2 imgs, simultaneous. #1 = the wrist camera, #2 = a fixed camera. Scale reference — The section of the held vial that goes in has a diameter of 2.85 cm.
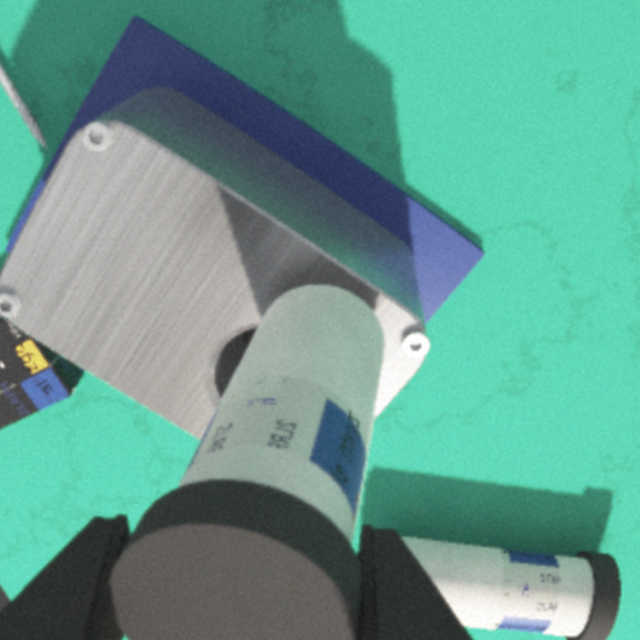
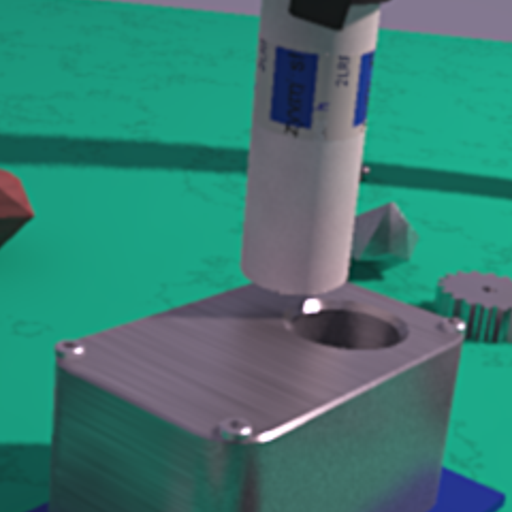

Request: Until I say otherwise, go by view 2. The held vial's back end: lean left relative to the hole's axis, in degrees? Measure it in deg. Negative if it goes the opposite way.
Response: +1
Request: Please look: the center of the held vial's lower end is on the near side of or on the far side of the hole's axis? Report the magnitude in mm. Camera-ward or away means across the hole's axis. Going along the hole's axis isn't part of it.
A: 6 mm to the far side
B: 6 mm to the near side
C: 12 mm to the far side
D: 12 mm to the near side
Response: C
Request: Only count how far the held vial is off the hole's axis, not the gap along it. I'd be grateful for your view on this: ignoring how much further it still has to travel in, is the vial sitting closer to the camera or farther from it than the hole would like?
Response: farther
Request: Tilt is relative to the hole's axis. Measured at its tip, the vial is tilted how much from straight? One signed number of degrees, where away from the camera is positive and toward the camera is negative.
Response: +6°
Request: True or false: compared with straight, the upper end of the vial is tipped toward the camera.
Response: True
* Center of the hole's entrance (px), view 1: (272, 383)
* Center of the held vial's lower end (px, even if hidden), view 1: (322, 342)
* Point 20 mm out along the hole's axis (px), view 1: (263, 428)
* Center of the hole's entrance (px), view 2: (346, 323)
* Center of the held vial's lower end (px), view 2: (293, 273)
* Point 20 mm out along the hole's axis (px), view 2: (355, 251)
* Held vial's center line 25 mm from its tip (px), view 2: (302, 186)
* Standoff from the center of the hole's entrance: 8 mm
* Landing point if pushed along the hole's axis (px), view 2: (290, 299)
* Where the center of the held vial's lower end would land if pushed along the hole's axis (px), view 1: (323, 327)
